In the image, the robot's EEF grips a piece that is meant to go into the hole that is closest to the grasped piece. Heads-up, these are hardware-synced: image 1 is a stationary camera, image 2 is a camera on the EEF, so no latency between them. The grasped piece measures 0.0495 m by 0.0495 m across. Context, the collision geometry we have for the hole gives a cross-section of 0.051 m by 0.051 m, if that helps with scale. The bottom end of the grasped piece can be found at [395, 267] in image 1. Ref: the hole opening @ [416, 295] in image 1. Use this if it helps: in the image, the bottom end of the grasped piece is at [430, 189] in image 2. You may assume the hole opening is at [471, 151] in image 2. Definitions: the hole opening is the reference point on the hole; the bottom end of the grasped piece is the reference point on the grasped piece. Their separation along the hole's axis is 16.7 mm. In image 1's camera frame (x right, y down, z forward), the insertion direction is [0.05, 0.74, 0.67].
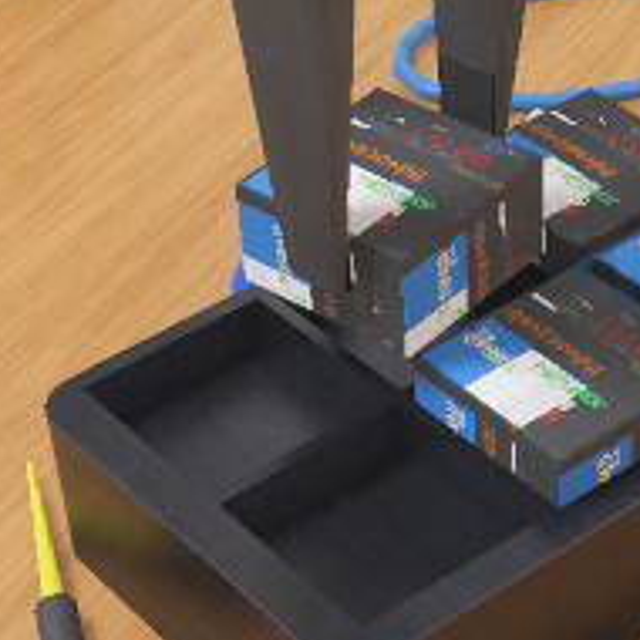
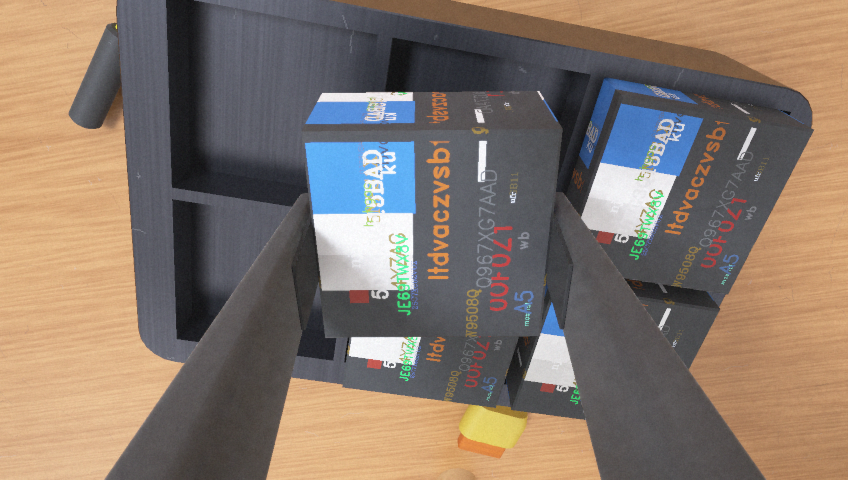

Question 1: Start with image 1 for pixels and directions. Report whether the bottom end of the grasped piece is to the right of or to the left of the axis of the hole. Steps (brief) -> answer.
Leading end at [395, 267], hole at [416, 295]
Gap along the axis ≈ 16.7 mm
Pushed straight in, it lands at [399, 323]
Its miss has a component of 19.2 px to the left
Scale that way ≈ 4.16 px/mm
Offset = 19.2 / 4.16 = 4.6 mm
=> left
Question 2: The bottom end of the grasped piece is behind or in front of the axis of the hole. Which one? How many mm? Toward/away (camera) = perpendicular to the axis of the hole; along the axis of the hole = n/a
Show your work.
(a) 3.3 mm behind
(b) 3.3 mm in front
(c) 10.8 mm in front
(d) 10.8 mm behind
Image 1: leading end at [395, 267], hole at [416, 295]
Image 2: leading end at [430, 189], hole at [471, 151]
Let g be the gap along the axis, d the offset away from image 1's camera, and s the offset to the right in image 1
s ≈ -4.6 mm
In image 1 it looks 6.9 mm out along the axis: 0.8 g + 0.6 d = 6.9
In image 2 it looks -11.6 mm across the axis (right is positive): 0.86 d + 0.51 s = -11.6
Solving: g = 16.7 mm, d = -10.8 mm
=> c
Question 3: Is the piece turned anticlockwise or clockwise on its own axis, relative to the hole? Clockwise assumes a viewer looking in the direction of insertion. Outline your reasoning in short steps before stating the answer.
Across its leading end, its midline runs from [318, 231] to [475, 304]
Matched to the hole, that would run from [332, 223] to [461, 313]
So it's rolled about 11° anticlockwise
=> anticlockwise
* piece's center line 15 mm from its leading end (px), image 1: [392, 214]
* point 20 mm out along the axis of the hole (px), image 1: [412, 227]
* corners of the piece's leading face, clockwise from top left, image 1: [249, 280], [383, 184], [540, 253], [407, 357]
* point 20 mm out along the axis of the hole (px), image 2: [476, 180]
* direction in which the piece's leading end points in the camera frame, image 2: [0.00, -0.49, 0.87]
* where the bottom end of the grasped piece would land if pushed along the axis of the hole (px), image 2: [430, 164]
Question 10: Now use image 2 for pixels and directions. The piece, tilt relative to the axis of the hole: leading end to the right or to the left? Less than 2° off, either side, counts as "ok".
ok
